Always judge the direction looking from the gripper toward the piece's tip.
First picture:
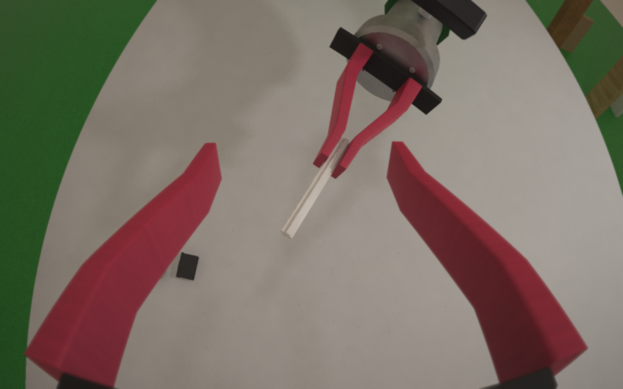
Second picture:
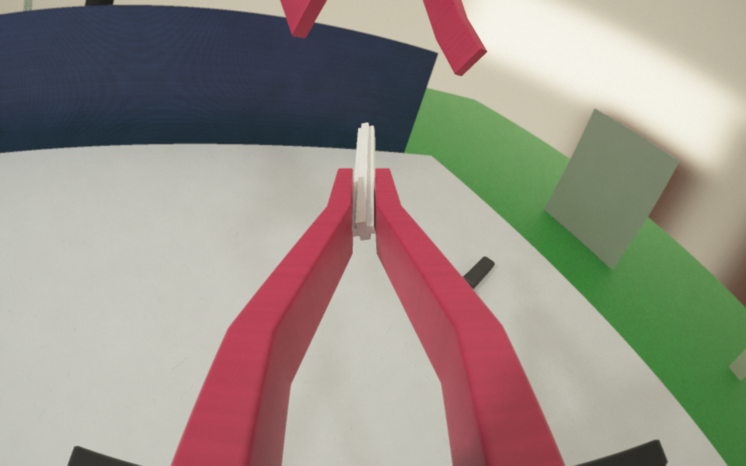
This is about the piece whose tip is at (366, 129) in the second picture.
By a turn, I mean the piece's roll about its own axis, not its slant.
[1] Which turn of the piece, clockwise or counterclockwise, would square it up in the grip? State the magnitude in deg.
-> clockwise, 12°

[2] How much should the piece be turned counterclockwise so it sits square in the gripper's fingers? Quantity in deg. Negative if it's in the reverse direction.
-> -12
